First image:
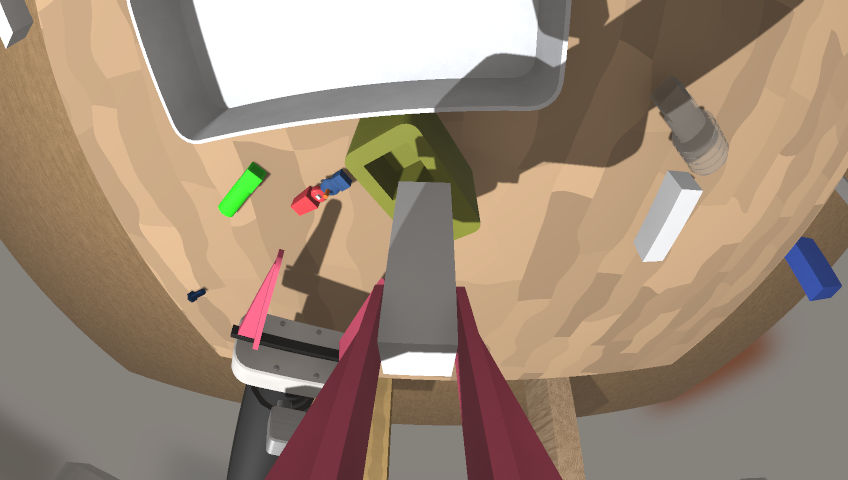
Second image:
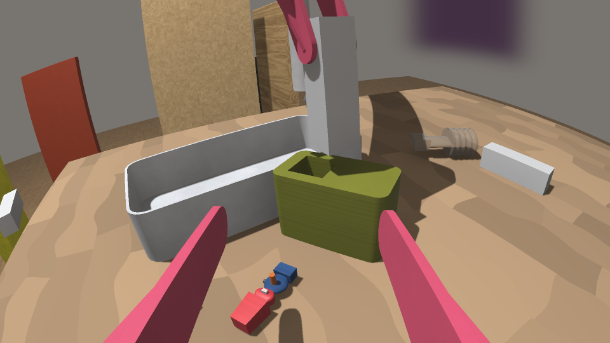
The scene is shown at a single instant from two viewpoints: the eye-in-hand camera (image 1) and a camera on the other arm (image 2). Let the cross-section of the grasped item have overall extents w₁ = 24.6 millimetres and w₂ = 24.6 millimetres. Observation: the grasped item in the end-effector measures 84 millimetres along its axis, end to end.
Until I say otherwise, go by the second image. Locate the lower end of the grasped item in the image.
[334, 145]
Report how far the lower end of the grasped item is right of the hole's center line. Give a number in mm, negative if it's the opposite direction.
14.8
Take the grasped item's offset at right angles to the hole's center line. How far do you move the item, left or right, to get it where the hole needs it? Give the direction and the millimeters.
14.8 mm left
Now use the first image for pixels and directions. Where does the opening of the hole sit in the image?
[399, 173]
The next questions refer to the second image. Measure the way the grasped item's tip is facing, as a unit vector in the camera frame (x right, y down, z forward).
[0.09, 0.90, 0.44]
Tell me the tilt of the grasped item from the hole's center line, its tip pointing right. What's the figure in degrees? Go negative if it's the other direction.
2
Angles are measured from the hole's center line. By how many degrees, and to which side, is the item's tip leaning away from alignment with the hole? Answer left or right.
2 degrees, right
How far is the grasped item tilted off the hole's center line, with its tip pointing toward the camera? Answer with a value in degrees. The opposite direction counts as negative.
1
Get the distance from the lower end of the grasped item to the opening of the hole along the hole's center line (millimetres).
14.7 mm
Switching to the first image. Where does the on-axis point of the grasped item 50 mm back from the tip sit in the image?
[420, 281]
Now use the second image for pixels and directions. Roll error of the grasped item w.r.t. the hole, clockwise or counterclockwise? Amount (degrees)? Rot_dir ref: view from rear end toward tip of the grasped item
clockwise, 32°
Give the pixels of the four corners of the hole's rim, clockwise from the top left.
[287, 170], [306, 155], [339, 161], [322, 178]
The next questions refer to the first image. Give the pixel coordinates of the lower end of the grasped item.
[424, 202]
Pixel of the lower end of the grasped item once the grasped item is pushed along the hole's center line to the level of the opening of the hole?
[424, 184]
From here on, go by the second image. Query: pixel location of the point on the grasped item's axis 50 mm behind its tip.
[330, 72]
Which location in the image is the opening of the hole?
[314, 165]
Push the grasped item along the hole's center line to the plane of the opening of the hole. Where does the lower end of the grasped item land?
[335, 165]
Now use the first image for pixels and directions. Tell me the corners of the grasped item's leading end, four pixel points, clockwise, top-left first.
[398, 181], [450, 182], [447, 221], [399, 220]
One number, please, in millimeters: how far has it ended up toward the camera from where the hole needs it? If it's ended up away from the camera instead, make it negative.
-6.5 mm
